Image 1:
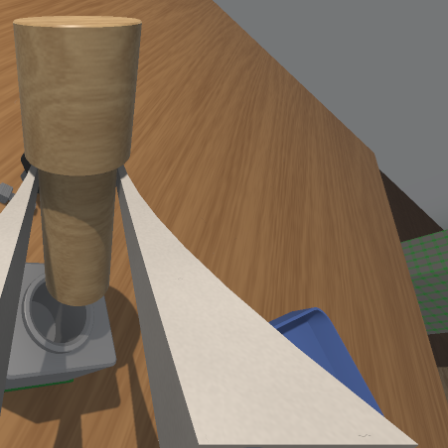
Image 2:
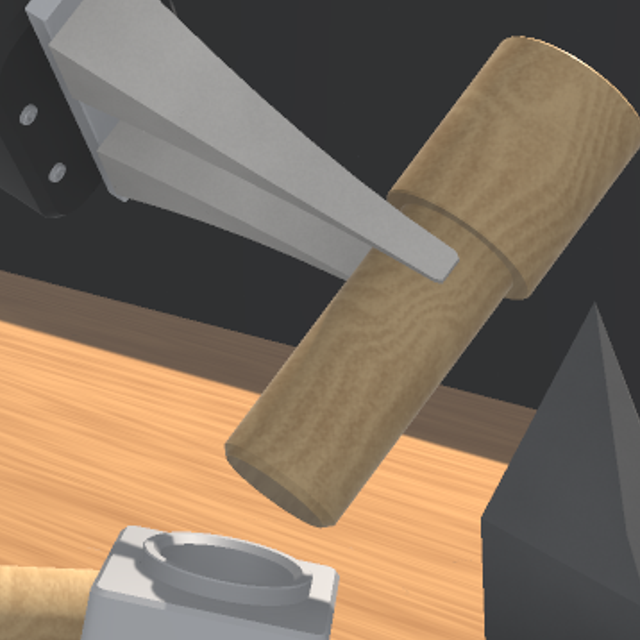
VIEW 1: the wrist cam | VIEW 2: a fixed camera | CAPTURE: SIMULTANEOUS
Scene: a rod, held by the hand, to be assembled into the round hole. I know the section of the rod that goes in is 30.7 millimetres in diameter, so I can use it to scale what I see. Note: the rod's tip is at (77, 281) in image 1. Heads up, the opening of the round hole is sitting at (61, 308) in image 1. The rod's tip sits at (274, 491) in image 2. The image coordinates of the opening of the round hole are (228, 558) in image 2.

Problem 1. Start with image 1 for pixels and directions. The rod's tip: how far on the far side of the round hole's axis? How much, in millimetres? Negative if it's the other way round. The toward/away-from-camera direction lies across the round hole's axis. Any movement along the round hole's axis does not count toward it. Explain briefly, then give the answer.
Image 1: tip at (77, 281), round hole at (61, 308)
Image 2: tip at (274, 491), round hole at (228, 558)
Let g be the gap along the axis, d the offset away from image 1's camera, and s the offset downward in image 1
s ≈ -5.6 mm
In image 1 it looks 12.7 mm out along the axis: 0.5 g + 0.86 d + 0.03 s = 12.7
In image 2 it looks 16.8 mm out along the axis: 0.96 g - 0.23 d - 0.12 s = 16.8
Solving: g = 17.9 mm, d = 4.6 mm
So: 4.6

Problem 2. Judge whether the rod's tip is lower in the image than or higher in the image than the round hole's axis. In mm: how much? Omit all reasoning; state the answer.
5.6 mm higher

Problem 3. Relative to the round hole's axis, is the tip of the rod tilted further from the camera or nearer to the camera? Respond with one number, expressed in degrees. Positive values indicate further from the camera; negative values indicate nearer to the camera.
8

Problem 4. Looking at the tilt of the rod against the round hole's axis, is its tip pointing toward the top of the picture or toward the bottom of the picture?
down
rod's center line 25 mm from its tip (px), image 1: (77, 242)
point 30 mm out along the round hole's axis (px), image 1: (90, 288)
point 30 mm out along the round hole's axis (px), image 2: (253, 432)
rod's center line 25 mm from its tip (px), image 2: (339, 403)
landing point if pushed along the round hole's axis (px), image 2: (258, 566)
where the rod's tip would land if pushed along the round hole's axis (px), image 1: (61, 293)

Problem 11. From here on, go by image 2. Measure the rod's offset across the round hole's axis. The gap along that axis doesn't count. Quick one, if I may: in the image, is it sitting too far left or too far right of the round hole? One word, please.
right

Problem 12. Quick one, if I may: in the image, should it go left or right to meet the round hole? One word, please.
left

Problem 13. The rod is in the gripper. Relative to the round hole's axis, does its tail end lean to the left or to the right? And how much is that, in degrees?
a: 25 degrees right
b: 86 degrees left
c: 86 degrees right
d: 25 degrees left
a

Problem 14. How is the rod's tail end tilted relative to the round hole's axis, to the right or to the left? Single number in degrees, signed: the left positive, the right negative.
-25
